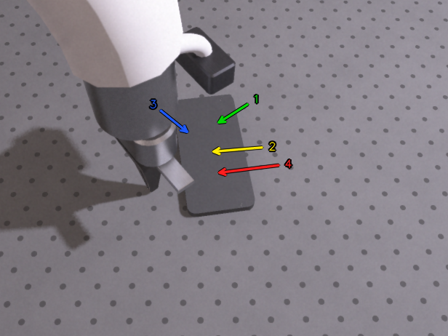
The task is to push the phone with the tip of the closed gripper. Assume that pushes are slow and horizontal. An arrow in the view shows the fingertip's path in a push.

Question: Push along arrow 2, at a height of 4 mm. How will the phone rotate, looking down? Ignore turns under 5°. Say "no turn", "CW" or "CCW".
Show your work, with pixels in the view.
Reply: The push goes from (261, 147) to (213, 151).
In the view, it goes mostly left.
The center of mass is at (211, 151).
The push's line passes through the center of mass.
Pushing left, through the center of mass, slides it with almost no turn.
Answer: no turn
